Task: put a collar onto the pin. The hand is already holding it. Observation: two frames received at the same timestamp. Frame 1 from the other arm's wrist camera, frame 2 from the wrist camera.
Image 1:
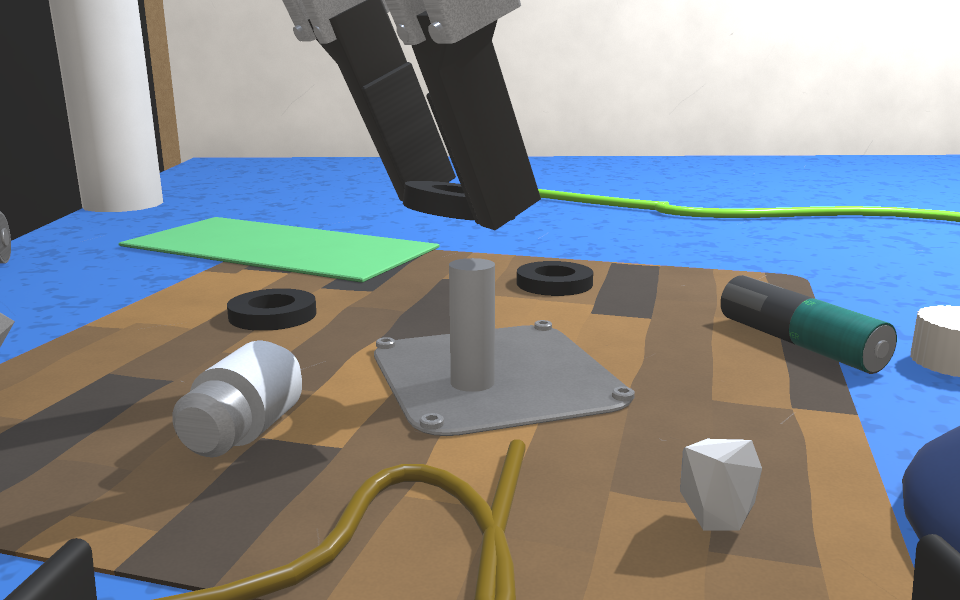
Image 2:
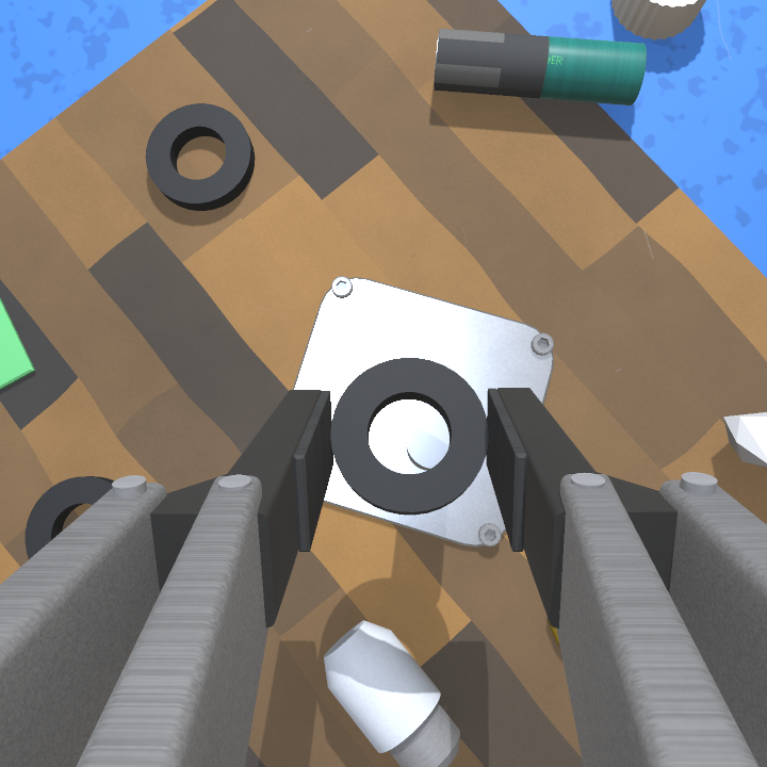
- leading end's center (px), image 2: (409, 438)
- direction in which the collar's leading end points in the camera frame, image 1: [-0.13, 0.96, 0.24]
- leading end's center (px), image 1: (459, 211)
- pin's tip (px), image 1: (472, 264)
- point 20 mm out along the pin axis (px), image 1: (471, 200)
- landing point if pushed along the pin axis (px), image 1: (459, 260)
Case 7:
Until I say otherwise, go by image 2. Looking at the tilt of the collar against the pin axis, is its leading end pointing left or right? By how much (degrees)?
left, 1°
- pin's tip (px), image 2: (434, 440)
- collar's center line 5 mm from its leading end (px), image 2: (409, 433)
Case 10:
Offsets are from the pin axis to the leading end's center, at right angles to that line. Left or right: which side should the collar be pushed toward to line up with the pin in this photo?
right
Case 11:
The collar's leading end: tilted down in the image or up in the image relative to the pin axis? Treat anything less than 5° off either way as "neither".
down
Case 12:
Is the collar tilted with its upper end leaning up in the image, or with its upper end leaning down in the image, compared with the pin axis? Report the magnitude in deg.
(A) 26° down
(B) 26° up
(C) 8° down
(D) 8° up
D
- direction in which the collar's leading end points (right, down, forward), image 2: [0.02, 0.28, 0.96]
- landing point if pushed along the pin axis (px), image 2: (409, 442)
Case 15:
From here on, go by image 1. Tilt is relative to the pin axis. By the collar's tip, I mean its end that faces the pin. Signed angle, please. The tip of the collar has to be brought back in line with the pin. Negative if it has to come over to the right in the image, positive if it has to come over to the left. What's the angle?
-7°
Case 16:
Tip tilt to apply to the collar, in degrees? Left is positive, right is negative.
-7°
